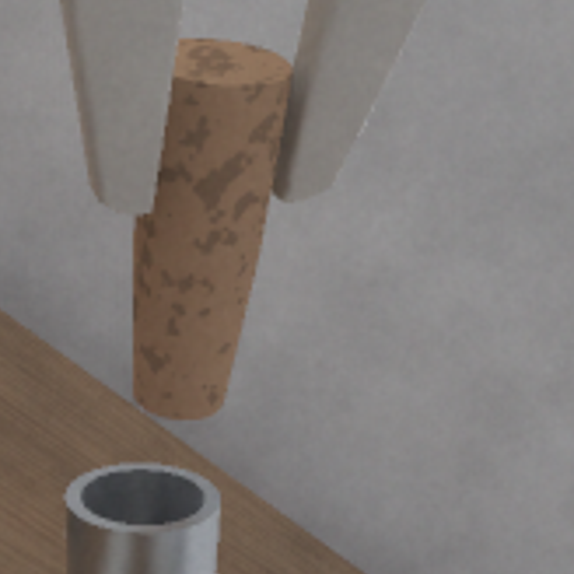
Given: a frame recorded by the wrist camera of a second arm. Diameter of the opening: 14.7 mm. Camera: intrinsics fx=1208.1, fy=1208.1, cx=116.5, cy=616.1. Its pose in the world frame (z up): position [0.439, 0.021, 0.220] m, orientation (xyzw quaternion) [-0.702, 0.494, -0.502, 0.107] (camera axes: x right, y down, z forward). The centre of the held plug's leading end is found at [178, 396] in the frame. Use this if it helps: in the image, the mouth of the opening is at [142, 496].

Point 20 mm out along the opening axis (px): [147, 331]
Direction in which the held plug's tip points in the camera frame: [-0.07, 0.75, 0.65]
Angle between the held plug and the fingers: 9°
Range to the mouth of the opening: 14.3 cm
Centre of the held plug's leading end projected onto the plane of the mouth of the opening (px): [175, 469]
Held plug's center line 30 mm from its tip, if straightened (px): [189, 128]

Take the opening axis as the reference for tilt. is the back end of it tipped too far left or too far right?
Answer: right

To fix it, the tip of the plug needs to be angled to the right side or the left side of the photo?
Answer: It needs to be angled to the right side.

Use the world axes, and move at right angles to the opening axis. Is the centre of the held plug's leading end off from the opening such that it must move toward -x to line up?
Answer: Yes

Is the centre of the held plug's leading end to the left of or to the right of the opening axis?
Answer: Right

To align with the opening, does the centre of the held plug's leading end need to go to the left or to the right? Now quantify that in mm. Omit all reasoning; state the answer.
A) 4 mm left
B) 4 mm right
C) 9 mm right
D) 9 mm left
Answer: A

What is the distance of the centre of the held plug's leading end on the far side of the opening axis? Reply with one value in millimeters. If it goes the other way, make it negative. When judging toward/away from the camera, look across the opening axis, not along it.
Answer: 8

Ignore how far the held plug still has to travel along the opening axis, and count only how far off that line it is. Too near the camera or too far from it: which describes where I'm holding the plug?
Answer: Too far from it.

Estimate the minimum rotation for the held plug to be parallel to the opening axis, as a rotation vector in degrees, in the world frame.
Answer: [-3, 7, -5]

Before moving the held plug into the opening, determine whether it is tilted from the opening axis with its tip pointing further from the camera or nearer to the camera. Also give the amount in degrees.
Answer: Further, 9°

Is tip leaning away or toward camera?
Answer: away

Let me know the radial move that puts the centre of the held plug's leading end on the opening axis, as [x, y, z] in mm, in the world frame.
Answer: [-7.6, 3.6, -2.0]

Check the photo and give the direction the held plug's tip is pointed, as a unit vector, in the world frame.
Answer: [0.09, -0.54, -0.84]
